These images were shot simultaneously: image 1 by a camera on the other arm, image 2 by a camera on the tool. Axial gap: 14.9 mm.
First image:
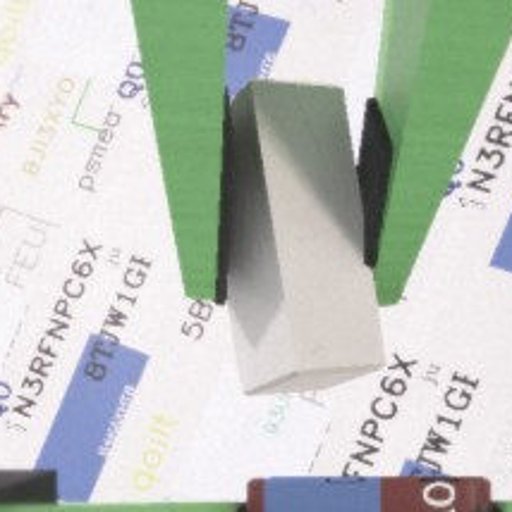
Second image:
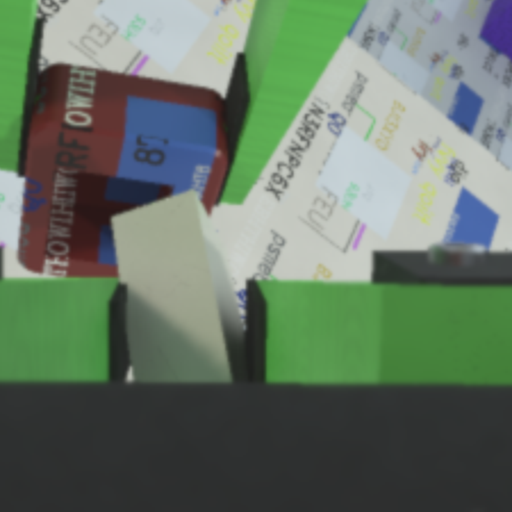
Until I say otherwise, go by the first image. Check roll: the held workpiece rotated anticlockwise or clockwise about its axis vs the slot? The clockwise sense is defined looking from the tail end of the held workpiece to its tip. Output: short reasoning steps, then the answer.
Across its tip, its midline runs from (273, 387) to (351, 380)
Matched to the slot, that would run from (268, 390) to (356, 376)
So it's rolled about 31° anticlockwise
=> anticlockwise
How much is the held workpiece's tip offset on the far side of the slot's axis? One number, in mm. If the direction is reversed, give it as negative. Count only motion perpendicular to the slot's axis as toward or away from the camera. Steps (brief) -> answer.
The first image: tip at (312, 383), slot at (378, 479)
The second image: tip at (170, 231), slot at (106, 222)
Let g be the gap along the axis, d the offset away from the first image's camera, and s the offset to the right in the first image
s ≈ -10.9 mm
In the first image it looks 15.2 mm out along the axis: 1.0 g - 0.02 d = 15.2
In the second image it looks 0.7 mm out along the axis: 0.75 g + 0.66 d - 0.04 s = 0.7
Solving: g = 14.9 mm, d = -16.5 mm
=> -16.5
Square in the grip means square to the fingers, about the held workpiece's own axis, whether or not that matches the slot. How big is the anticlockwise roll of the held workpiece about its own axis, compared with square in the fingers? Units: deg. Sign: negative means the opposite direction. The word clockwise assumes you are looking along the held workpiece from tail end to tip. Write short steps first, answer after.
Across its tip, its midline runs from (273, 387) to (351, 380)
Square in the fingers, that would run from (268, 389) to (356, 378)
So it's rolled about 20° anticlockwise
=> 20
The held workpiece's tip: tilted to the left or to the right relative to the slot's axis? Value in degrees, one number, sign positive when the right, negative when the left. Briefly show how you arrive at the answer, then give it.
Tip at (312, 383)
30 mm back along its center line: (282, 195)
If it were straight, that would be at (312, 192)
The difference has a component of 29.5 px to the left
At about 6.38 px/mm, that's 29.5 / 6.38 = 4.6 mm
Its tail end leans asin(4.6 / 30) = 9° that way, so its tip points to the right
=> 9
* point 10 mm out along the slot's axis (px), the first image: (378, 422)
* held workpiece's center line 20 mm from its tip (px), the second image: (186, 319)
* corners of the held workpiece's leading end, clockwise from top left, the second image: (117, 215), (190, 190), (221, 246), (153, 268)
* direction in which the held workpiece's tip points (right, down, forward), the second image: [-0.16, -0.82, 0.56]
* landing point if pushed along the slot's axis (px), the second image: (172, 173)
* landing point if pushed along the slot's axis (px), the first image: (313, 477)
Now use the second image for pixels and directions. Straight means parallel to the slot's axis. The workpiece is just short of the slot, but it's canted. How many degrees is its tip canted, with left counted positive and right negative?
+9°
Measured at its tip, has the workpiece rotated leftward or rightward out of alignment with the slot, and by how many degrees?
Leftward, 9°
